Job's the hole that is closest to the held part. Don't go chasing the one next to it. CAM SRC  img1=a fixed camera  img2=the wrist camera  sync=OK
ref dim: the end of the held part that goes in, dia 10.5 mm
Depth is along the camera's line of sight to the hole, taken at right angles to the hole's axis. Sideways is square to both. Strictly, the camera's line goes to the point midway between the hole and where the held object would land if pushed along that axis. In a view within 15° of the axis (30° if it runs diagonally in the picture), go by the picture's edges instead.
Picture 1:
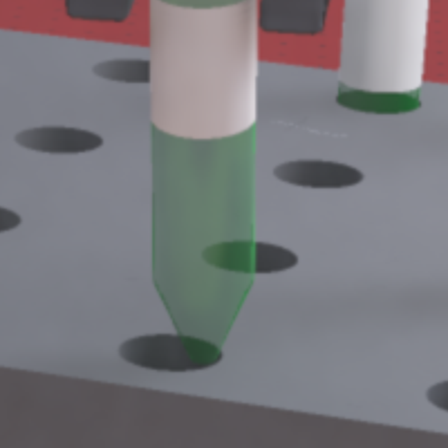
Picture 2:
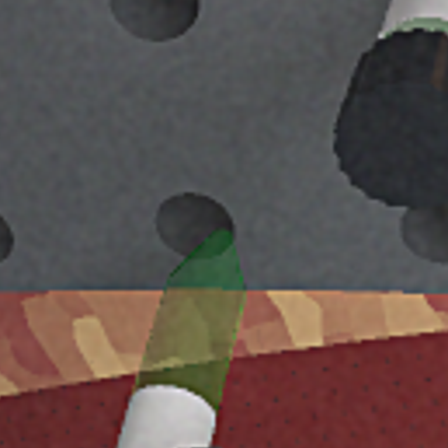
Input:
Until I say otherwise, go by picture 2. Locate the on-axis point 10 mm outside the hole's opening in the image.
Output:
(174, 275)
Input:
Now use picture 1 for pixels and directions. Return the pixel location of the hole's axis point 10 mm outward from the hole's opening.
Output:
(175, 263)
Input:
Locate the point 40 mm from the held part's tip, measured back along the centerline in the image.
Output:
(203, 7)
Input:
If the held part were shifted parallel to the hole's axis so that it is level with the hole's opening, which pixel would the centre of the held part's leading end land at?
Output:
(203, 361)
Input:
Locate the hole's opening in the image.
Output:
(170, 352)
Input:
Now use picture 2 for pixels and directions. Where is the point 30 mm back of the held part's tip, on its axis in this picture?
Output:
(168, 425)
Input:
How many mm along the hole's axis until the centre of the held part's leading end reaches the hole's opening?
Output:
0.4 mm
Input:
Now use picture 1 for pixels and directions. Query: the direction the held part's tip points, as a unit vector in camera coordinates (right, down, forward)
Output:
[0.03, 0.85, 0.53]
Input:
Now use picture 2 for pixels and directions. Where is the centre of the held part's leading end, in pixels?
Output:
(223, 235)
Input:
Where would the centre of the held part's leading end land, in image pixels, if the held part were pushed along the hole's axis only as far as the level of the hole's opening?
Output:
(223, 233)
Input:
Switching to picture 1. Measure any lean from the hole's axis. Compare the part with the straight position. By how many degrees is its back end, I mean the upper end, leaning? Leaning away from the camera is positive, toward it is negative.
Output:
-8°
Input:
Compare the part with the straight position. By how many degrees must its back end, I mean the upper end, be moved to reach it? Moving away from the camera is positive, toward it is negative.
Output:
+8°
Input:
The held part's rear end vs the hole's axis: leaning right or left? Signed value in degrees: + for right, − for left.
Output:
-3
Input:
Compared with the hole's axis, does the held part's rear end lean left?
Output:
yes
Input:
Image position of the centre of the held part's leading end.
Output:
(203, 358)
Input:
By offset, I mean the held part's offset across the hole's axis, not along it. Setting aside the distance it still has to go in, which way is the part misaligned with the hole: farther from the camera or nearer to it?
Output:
Nearer
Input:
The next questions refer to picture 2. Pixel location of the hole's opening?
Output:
(194, 226)
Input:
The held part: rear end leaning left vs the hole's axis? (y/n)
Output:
no
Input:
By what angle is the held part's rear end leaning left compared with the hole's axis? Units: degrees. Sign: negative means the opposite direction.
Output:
-3
